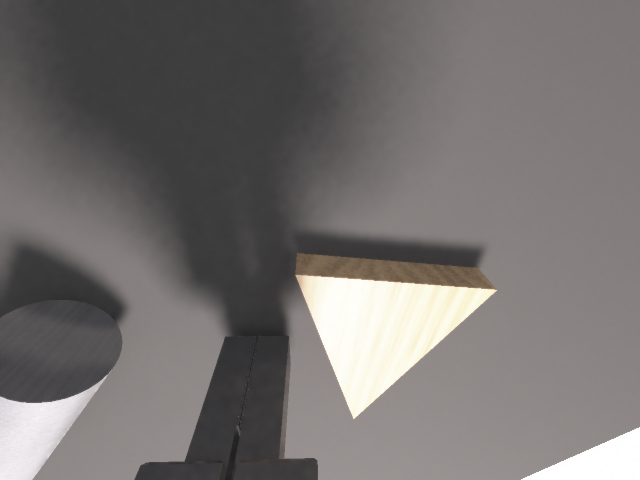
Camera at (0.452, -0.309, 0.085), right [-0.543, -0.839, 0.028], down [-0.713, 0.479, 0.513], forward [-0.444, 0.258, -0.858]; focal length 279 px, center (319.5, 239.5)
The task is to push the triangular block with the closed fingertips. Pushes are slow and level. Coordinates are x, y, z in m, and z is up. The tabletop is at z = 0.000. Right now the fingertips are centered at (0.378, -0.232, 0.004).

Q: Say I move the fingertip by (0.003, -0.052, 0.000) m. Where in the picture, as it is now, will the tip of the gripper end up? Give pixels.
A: (360, 293)

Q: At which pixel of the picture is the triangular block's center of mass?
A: (376, 327)

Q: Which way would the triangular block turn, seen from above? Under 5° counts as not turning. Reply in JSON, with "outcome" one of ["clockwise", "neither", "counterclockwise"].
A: {"outcome": "clockwise"}
